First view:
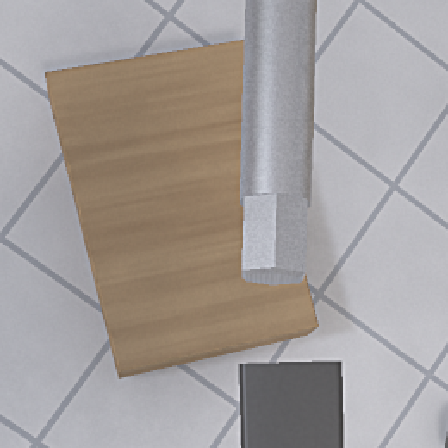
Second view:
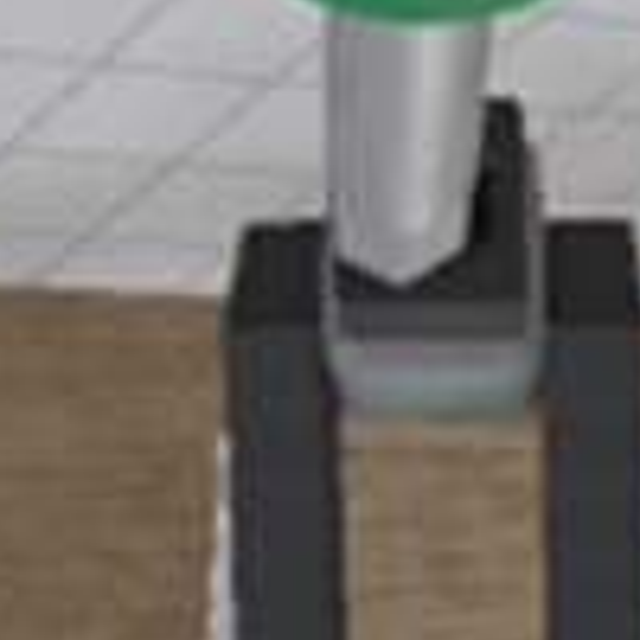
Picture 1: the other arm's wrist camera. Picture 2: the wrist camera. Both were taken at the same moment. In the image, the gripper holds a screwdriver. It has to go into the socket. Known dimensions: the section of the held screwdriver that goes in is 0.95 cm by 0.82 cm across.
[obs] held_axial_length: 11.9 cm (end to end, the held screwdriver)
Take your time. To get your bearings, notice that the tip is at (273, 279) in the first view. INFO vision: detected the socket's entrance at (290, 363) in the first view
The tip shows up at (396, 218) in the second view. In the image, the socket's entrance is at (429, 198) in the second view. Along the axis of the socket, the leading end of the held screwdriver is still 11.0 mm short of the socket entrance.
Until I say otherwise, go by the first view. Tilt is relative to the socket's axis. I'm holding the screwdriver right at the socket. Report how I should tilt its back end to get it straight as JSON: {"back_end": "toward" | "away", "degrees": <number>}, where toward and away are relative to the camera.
{"back_end": "toward", "degrees": 5}
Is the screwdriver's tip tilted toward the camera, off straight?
Yes.
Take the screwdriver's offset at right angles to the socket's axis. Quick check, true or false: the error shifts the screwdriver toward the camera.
True
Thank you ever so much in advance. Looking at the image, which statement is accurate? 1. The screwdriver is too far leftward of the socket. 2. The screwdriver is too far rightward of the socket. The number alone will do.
1
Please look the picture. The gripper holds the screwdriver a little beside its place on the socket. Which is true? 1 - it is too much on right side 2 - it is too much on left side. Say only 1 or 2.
2
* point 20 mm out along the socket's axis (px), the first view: (286, 215)
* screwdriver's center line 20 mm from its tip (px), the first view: (277, 128)
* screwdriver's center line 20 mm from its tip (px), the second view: (403, 103)
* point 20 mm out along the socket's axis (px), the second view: (422, 112)
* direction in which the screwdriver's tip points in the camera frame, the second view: [0.00, 0.47, 0.88]
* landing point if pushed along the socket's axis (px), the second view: (402, 260)
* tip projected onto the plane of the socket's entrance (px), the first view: (275, 363)
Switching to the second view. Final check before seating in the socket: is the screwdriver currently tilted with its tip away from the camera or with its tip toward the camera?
It is tilted with its tip 4° toward the camera.
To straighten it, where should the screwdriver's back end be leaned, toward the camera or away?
It should be leaned toward the camera.
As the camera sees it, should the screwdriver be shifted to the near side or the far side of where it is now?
the far side
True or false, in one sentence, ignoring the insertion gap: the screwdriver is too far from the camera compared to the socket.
False, it is not too far from the camera.
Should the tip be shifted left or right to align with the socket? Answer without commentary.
right
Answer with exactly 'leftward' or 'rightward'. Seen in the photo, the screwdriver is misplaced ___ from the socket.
leftward
